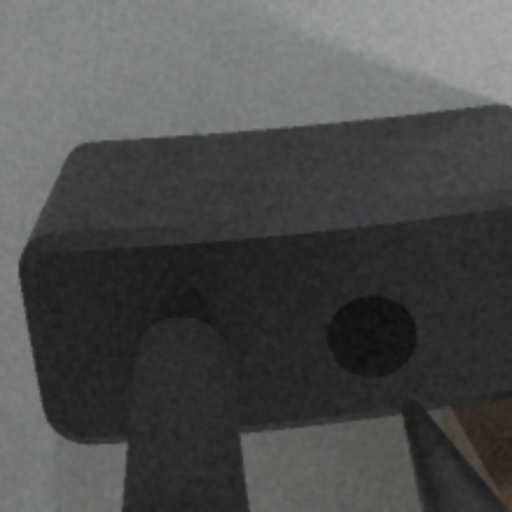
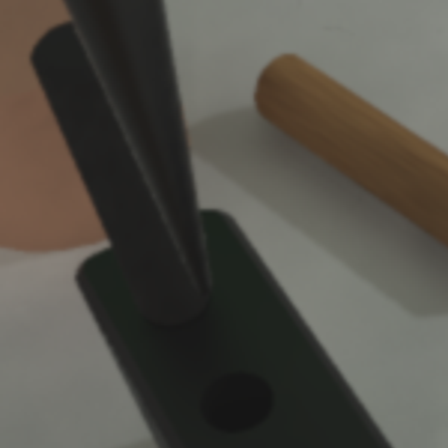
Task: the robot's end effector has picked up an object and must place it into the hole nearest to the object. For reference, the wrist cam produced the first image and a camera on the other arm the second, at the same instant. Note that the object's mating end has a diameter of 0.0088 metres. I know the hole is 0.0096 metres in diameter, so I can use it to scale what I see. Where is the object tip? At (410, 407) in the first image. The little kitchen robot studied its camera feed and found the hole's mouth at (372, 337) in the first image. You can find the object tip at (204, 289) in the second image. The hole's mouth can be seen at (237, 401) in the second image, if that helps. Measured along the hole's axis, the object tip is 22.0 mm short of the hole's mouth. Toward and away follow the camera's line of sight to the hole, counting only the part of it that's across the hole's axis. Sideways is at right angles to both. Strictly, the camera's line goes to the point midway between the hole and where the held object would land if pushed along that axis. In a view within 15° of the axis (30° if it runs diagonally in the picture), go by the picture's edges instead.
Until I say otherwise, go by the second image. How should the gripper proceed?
Move the object 0.8 mm left. Then guide it straight in.
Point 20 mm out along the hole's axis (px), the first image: (403, 406)
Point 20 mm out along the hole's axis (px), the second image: (201, 301)
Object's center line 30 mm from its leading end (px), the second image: (132, 55)
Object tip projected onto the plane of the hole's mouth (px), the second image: (243, 401)
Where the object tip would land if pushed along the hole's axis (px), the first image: (375, 330)
